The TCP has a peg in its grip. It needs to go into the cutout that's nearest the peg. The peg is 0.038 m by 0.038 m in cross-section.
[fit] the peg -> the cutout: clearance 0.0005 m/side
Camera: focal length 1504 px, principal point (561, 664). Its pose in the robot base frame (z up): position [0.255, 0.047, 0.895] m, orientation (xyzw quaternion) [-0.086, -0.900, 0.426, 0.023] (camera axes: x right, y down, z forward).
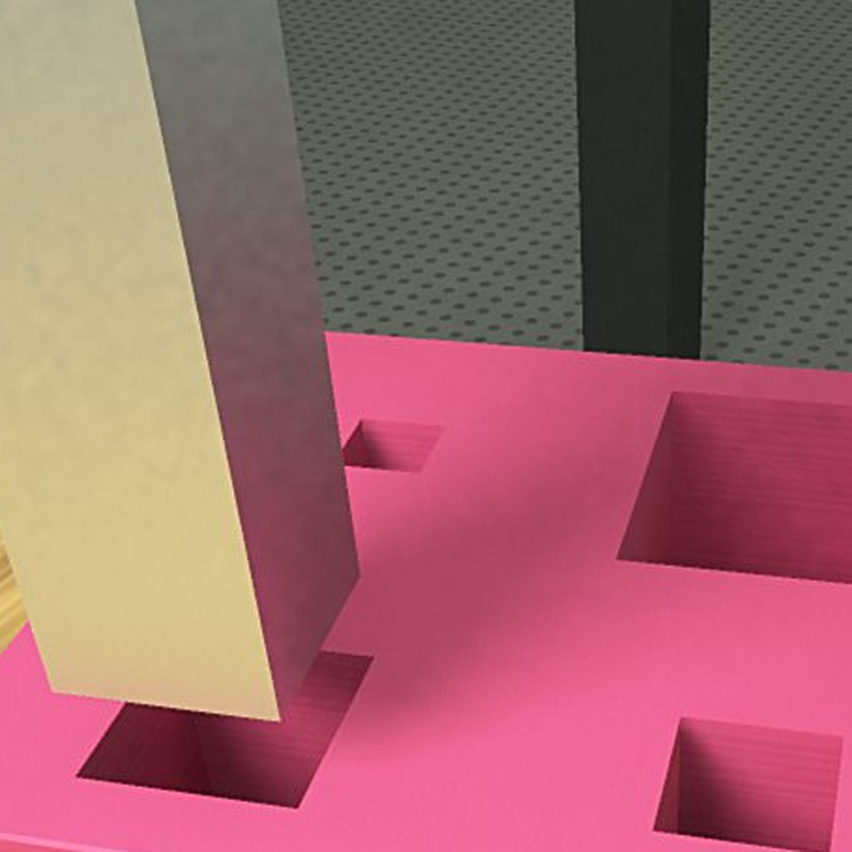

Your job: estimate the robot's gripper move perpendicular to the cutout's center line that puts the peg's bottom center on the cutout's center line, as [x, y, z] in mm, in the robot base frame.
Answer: [0.2, -0.1, 0.0]
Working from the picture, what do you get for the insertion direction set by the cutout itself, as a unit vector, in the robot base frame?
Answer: [0.00, 0.00, -1.00]
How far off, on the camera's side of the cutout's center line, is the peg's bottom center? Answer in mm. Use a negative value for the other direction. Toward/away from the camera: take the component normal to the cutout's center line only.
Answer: 0.1
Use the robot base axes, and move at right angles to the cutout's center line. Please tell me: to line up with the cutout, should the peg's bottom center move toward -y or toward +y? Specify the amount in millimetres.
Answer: 0.1 mm -y
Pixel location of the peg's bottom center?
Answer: (214, 637)
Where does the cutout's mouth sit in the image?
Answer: (230, 714)
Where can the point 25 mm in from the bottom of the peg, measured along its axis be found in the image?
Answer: (185, 509)
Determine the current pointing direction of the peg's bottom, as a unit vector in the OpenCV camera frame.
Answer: [0.03, 0.77, 0.64]
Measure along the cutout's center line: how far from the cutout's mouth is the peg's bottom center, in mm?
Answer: 17.0 mm
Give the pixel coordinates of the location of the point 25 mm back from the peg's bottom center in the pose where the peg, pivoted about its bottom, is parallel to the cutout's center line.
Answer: (185, 509)
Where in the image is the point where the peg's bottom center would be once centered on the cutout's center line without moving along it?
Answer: (213, 636)
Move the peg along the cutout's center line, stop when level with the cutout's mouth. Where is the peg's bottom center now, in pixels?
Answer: (232, 714)
